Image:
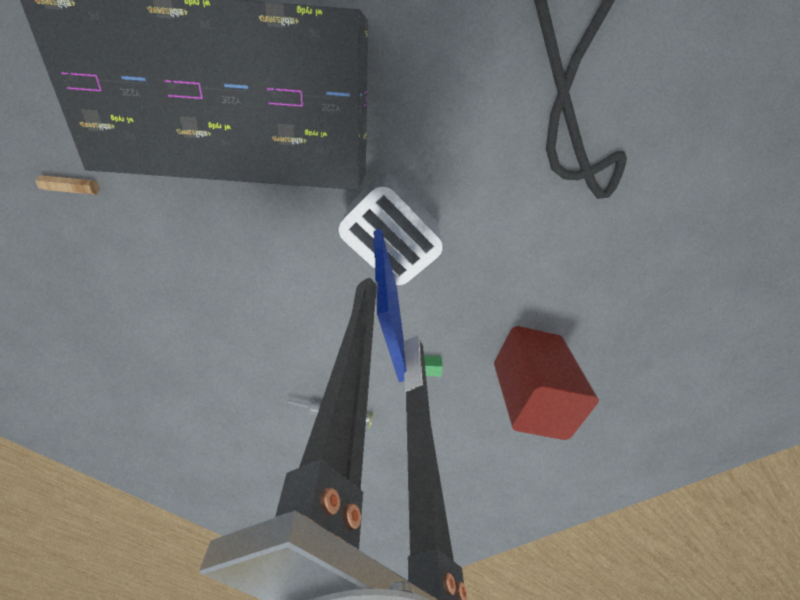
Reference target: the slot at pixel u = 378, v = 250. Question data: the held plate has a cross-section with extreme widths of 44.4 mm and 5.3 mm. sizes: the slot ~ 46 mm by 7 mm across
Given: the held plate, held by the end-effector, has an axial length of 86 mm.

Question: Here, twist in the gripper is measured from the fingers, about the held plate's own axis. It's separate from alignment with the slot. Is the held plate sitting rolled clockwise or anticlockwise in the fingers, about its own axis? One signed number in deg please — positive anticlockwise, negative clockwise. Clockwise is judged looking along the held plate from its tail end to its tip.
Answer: -20
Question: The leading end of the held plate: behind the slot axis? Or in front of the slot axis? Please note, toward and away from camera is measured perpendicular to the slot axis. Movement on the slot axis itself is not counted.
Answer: Behind
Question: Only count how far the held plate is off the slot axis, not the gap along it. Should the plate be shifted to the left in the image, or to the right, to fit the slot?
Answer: It should be shifted to the left.
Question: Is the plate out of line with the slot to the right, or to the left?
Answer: right
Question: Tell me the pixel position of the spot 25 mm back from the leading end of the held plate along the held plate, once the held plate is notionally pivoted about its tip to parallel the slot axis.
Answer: (383, 278)
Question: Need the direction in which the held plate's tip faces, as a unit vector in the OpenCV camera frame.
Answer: [-0.07, -0.59, 0.80]
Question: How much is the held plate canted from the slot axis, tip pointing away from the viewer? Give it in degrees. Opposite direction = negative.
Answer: -2
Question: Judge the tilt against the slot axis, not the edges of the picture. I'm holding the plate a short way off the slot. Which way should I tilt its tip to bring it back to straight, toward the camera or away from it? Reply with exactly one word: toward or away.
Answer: away
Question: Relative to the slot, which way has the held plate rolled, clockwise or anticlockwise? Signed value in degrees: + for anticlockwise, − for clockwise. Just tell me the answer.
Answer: -32
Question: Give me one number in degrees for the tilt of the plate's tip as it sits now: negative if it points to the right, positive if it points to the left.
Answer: +6°
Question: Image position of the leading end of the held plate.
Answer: (385, 260)
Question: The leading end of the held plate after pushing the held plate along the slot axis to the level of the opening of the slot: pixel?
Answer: (386, 257)
